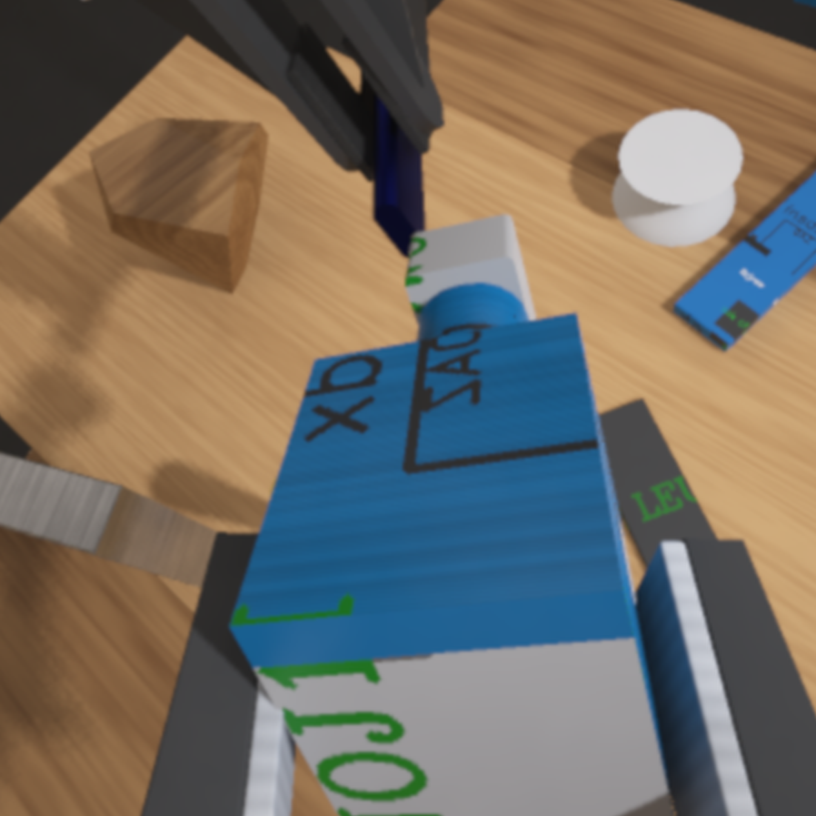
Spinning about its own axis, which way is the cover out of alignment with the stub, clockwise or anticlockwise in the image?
It's out clockwise.
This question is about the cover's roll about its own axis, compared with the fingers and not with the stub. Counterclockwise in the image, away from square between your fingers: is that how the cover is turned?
Yes
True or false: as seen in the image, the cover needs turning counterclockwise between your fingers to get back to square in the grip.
False
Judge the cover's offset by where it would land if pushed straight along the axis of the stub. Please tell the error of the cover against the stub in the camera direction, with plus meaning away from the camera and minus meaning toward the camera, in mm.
-5.2 mm
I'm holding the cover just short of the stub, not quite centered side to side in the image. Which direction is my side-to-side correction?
Leftward.
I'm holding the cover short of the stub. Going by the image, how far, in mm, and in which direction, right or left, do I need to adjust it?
11.6 mm, left
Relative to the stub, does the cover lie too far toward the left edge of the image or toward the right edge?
It lies too far toward the right edge.
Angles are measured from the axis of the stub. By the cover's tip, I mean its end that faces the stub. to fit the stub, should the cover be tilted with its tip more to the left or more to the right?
left
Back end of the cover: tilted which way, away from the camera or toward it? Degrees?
Toward the camera, 16°
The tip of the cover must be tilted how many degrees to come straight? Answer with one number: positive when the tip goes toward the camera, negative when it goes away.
+16°
